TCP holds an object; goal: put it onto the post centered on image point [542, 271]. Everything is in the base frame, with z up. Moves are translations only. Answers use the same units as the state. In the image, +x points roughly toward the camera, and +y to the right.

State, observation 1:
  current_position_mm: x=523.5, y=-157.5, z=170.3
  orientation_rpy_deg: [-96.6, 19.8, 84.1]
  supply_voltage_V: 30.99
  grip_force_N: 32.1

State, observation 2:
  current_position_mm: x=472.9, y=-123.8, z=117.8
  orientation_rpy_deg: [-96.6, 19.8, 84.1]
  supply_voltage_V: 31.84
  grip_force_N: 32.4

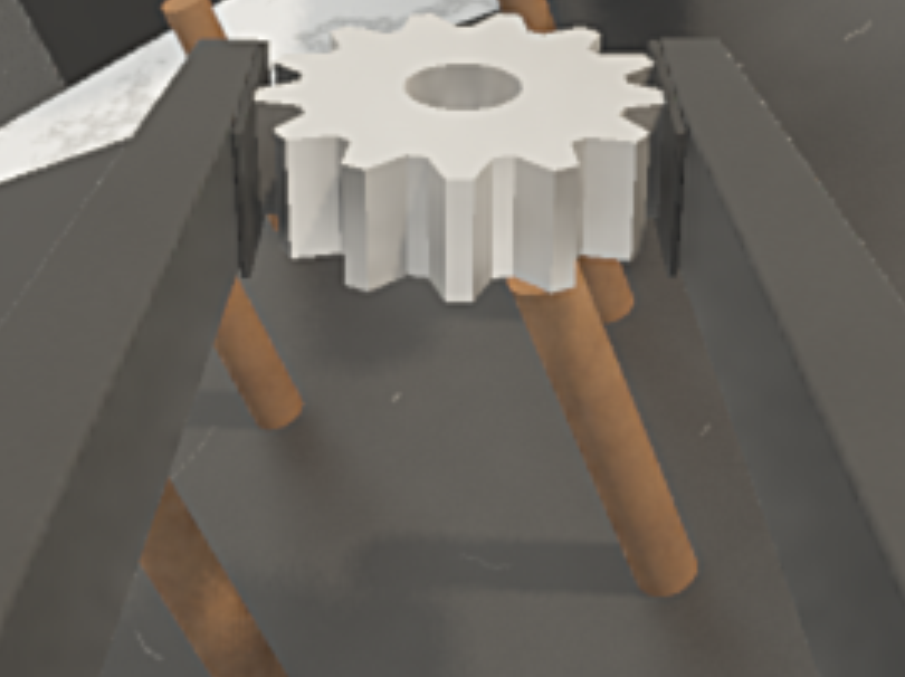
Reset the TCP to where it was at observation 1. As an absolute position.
x=523.5, y=-157.5, z=170.3
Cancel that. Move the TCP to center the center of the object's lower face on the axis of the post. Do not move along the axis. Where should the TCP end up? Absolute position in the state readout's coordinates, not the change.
x=447.5, y=-121.4, z=117.8
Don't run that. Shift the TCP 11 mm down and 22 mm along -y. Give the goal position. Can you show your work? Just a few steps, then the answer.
Now at x=472.9, y=-123.8, z=117.8
Move by x=0.0, y=-22.0, z=-11.0
x: 472.9 + 0.0 = 472.9
y: -123.8 - 22.0 = -145.8
z: 117.8 - 11.0 = 106.8
So: x=472.9, y=-145.8, z=106.8
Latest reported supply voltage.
31.84 V
